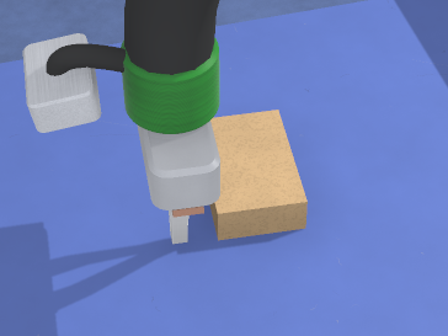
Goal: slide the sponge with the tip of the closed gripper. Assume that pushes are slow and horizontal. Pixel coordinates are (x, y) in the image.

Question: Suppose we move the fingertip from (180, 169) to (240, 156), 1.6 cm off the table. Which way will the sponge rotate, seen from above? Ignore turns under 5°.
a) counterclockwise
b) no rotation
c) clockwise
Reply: c
